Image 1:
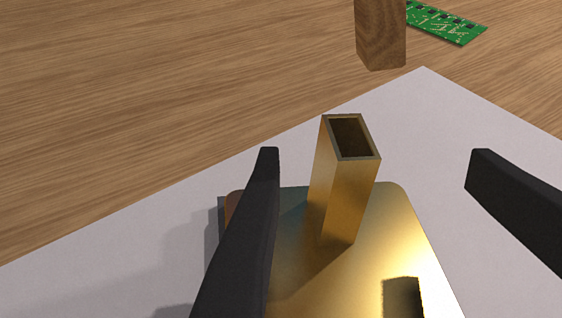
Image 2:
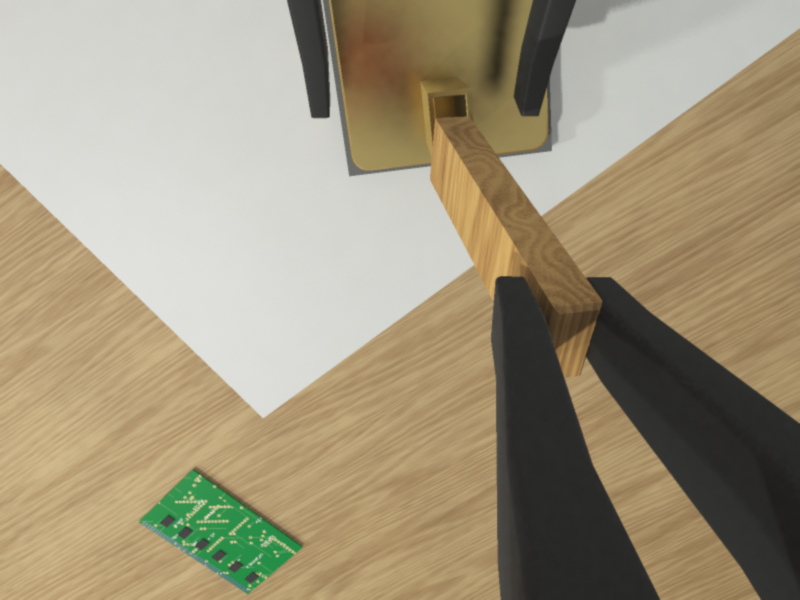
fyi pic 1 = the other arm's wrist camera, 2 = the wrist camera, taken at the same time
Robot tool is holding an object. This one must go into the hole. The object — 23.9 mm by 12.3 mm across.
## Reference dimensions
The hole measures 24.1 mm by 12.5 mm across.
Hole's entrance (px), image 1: (350,135)
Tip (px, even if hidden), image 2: (448,147)
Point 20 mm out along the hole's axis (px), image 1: (360,94)
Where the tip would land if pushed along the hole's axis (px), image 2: (440,133)
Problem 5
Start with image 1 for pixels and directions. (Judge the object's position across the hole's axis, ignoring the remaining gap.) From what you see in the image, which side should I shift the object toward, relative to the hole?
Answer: The left
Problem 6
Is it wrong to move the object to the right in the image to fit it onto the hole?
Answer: Yes
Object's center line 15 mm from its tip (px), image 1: (378,17)
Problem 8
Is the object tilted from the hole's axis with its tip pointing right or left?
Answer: Right
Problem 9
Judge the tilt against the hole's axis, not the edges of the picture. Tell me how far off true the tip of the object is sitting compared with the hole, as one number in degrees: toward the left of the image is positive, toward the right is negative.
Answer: -16°
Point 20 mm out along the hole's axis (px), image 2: (457,135)
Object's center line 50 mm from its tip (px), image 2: (493,221)
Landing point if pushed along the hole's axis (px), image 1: (360,132)
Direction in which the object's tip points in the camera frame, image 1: [0.14, 0.88, 0.46]
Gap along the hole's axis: 32.4 mm
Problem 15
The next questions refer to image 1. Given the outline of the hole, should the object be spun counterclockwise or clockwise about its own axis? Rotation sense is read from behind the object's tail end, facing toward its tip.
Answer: Counterclockwise
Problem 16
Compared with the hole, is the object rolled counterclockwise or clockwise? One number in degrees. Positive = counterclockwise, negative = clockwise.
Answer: -8
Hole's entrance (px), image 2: (452,127)
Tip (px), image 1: (379,61)
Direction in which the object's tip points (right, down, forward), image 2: [-0.21, -0.62, 0.76]
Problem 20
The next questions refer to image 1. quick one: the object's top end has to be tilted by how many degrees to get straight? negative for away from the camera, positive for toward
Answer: +12°
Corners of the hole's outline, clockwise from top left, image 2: (433,98), (465,94), (470,155), (439,159)
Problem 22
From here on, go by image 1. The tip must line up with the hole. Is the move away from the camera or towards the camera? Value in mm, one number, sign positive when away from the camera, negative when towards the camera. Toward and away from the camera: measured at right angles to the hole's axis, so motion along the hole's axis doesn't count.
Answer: -3.5
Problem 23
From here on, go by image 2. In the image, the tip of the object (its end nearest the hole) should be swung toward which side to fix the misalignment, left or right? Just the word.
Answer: right
